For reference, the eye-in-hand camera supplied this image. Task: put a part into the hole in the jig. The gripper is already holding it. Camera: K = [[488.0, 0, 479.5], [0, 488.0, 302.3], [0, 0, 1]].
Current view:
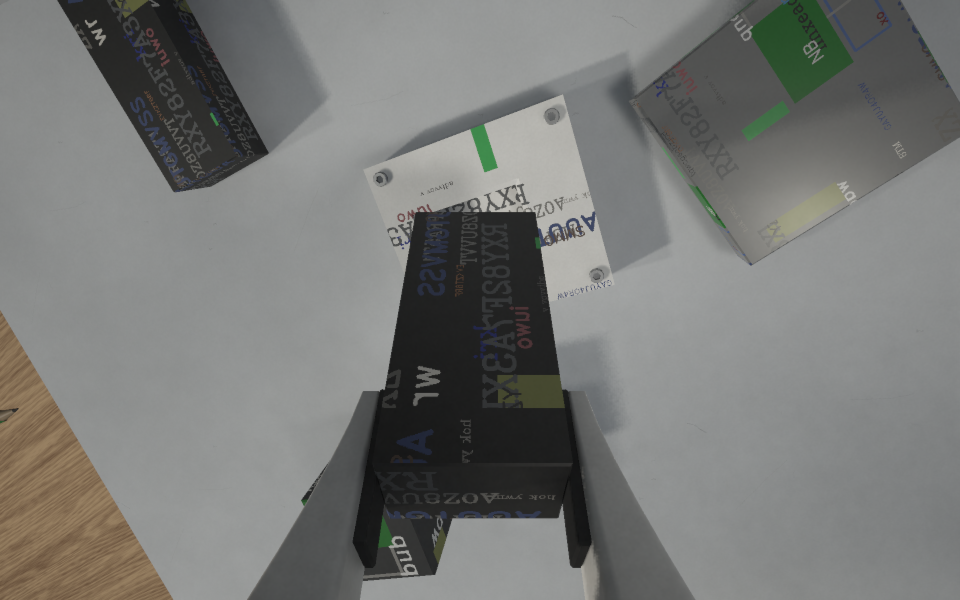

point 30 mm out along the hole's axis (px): [460, 255]
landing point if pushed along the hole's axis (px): [495, 218]

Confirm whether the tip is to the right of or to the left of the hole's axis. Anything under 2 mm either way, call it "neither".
right

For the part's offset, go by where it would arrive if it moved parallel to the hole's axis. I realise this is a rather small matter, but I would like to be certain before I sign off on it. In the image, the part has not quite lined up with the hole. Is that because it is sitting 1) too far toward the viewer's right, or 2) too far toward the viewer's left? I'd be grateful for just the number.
1
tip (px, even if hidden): [475, 242]
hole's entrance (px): [476, 236]

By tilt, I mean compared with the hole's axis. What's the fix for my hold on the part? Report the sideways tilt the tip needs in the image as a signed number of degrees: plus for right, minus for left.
9°

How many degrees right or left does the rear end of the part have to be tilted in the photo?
9° left.
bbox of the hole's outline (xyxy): [417, 185, 536, 282]
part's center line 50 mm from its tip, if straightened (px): [430, 295]

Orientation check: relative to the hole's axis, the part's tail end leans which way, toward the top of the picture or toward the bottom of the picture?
down

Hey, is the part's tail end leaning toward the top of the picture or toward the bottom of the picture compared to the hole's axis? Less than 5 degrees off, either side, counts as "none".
down

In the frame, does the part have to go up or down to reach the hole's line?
It has to go down in the frame.

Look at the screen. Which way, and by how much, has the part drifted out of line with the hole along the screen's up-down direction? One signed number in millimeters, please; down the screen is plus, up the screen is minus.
-7 mm

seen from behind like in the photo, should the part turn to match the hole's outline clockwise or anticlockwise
anticlockwise

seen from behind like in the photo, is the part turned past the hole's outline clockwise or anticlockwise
clockwise

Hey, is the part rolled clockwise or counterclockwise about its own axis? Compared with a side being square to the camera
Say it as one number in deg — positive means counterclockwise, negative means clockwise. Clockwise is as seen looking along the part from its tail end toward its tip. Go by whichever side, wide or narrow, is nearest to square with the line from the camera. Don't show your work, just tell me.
1
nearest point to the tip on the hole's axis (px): [452, 264]
